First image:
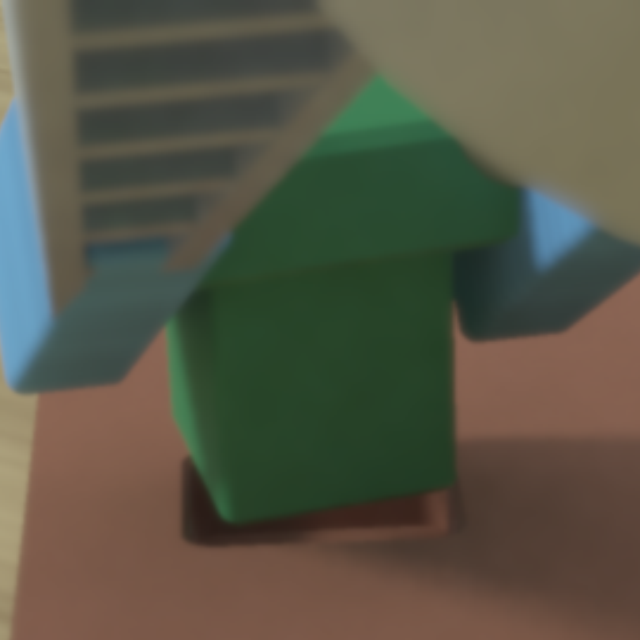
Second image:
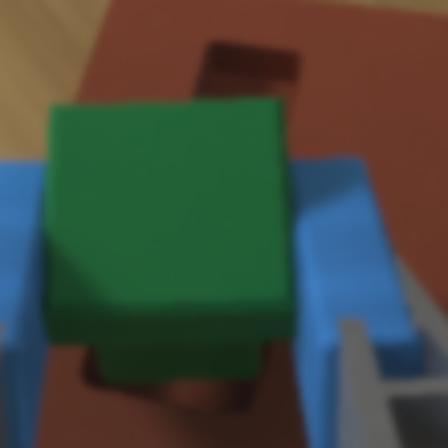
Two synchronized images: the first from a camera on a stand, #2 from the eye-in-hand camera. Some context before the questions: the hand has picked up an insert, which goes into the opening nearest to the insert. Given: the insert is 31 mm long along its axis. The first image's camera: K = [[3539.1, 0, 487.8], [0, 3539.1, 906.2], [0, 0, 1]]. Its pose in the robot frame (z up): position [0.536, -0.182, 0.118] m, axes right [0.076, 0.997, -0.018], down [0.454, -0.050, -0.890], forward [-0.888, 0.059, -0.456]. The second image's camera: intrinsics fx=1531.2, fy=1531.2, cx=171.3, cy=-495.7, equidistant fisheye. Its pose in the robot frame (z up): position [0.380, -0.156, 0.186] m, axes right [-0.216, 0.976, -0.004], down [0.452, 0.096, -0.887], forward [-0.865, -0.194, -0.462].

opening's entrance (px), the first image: (320, 492)
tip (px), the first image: (312, 455)
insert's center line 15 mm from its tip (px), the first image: (304, 275)
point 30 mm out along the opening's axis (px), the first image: (304, 98)
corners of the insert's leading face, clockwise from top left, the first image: (182, 422), (386, 389), (446, 490), (234, 525)
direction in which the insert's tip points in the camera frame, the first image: [0.01, 0.80, 0.60]
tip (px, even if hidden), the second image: (180, 315)
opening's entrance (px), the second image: (183, 331)
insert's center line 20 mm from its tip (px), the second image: (172, 246)
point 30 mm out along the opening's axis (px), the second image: (183, 185)
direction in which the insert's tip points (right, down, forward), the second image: [0.05, 0.80, 0.60]
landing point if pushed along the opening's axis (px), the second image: (180, 327)
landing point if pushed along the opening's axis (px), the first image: (314, 490)
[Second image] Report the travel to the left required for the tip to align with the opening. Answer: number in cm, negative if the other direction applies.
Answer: -0.04
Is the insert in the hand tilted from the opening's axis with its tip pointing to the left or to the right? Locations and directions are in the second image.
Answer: right
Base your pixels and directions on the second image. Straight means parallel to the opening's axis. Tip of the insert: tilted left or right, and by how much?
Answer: Right by 2.4°
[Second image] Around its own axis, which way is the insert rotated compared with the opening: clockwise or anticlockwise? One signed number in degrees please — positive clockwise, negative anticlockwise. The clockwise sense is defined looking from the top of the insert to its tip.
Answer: -13.0
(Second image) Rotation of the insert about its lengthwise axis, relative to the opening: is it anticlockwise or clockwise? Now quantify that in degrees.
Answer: 13.0° anticlockwise
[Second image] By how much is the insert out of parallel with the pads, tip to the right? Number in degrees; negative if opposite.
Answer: 2.5
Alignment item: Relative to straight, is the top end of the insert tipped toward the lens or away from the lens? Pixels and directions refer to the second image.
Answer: The top end is tipped 9.6° toward the lens.
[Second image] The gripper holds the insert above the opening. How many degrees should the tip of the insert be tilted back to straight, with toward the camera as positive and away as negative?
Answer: +9.6°
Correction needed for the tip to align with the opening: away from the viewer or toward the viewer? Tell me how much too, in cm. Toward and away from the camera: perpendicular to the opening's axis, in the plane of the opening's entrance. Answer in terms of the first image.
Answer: 0.05 cm toward
